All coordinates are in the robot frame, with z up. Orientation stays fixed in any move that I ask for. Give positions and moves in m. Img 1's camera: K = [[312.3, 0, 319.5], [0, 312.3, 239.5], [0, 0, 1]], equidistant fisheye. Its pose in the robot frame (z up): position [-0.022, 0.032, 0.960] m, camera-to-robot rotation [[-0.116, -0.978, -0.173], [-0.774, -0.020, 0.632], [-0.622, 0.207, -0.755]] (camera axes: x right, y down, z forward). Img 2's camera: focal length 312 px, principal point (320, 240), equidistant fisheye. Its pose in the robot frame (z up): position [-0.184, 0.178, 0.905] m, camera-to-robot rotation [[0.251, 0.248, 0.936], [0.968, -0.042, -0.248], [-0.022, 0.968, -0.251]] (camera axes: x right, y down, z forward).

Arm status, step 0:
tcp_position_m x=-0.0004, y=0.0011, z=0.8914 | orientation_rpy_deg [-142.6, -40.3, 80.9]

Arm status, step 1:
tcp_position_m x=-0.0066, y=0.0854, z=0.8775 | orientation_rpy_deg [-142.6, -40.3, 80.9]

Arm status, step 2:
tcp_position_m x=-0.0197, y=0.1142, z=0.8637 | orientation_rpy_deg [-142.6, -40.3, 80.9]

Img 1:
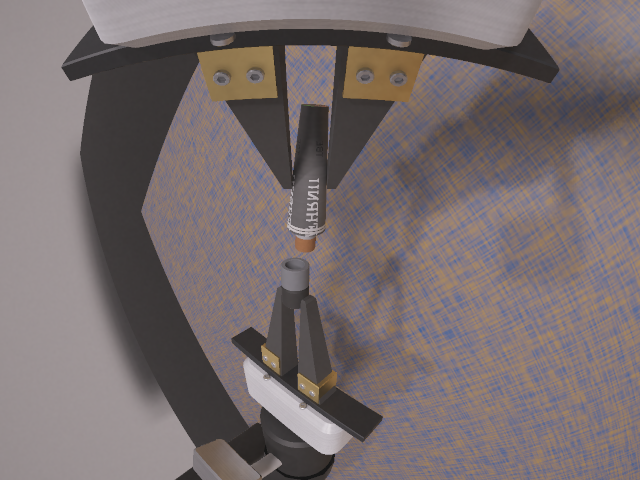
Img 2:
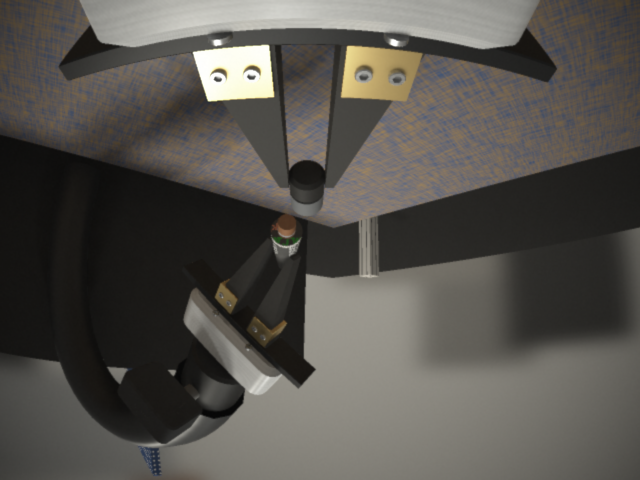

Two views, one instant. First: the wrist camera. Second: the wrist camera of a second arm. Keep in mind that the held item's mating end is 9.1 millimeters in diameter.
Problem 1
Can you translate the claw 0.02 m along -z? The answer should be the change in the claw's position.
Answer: x=0.0000, y=0.0000, z=-0.0200
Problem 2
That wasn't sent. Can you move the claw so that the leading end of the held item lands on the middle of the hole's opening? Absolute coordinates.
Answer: x=-0.0300, y=0.1273, z=0.8584
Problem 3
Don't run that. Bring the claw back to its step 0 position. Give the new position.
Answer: x=-0.0004, y=0.0011, z=0.8914
